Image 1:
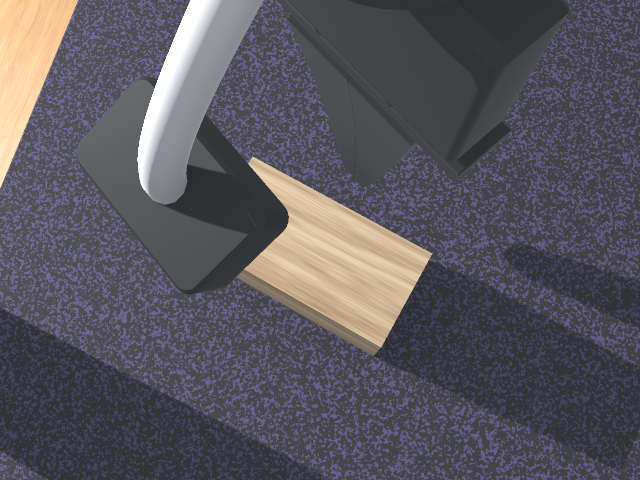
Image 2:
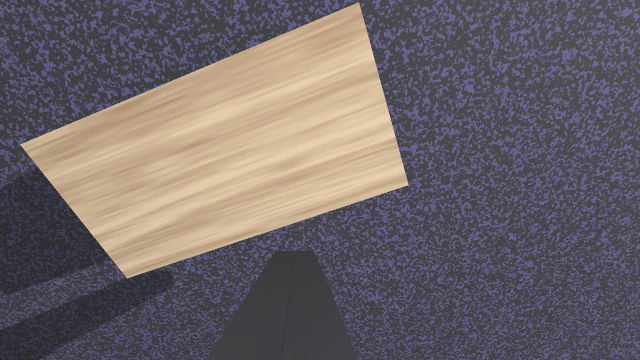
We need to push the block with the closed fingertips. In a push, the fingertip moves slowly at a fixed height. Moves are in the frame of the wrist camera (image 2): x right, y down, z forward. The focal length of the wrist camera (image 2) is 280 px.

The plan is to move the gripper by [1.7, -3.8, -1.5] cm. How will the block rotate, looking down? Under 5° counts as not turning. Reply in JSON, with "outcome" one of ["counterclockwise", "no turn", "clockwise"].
{"outcome": "counterclockwise"}
